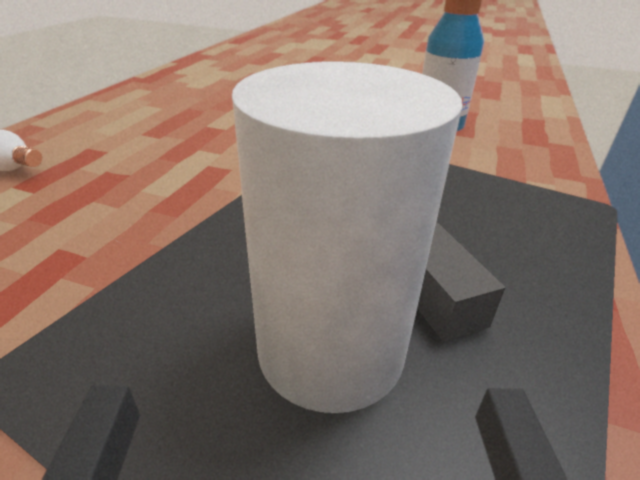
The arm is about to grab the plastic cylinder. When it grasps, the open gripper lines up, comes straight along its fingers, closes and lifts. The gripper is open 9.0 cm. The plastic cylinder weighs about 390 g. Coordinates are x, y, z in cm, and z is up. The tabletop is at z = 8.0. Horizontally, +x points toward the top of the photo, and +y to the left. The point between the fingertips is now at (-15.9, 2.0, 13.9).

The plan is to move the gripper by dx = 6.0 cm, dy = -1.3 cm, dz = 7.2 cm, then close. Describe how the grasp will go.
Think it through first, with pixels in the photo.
Open fingertips: (199, 51) and (526, 58)
Their height above the table: 13.1 cm
Way in: clear.
Between the pads: nothing. They close 0.6 cm to the side of it.
Answer: The fingers miss it, and close on air.

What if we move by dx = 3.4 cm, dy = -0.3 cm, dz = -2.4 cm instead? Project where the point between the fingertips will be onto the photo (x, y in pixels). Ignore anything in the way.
(320, 354)

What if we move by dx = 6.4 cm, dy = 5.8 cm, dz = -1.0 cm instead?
(164, 268)
